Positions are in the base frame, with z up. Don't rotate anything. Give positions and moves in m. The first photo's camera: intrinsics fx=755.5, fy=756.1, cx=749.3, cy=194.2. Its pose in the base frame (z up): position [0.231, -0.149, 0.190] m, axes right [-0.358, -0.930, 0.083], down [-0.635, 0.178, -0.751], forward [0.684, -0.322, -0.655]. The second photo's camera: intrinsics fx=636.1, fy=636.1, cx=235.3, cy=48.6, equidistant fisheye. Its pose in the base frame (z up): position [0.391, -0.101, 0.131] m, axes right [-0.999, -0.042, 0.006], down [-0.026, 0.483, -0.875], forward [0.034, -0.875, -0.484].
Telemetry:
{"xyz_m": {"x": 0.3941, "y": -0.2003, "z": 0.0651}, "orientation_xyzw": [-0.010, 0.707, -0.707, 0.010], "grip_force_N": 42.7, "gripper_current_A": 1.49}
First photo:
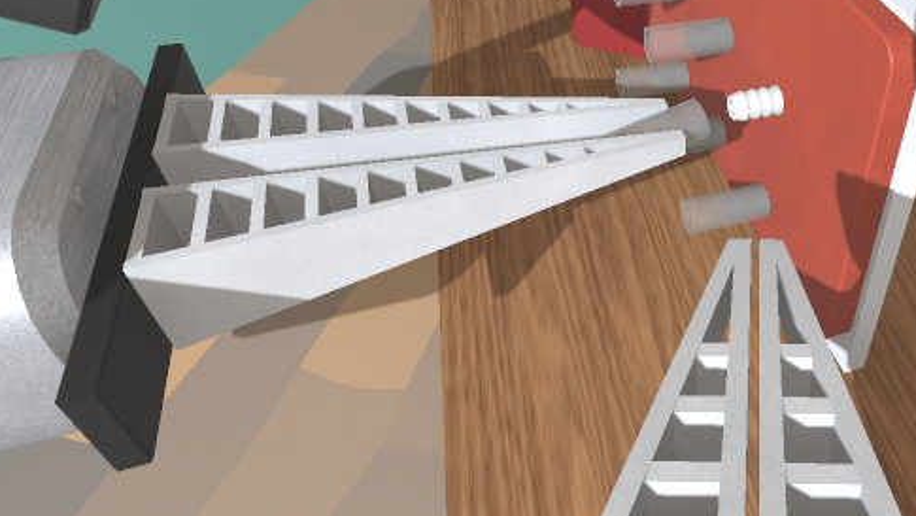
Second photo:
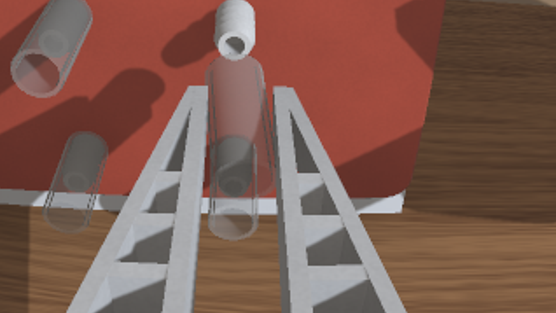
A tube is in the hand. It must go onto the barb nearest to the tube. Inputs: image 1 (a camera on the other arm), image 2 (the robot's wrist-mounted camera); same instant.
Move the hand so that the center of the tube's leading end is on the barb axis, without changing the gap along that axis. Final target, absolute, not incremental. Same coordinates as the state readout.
{"x": 0.3941, "y": -0.2003, "z": 0.0666}
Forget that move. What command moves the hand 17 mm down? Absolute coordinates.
{"x": 0.3941, "y": -0.2003, "z": 0.0481}
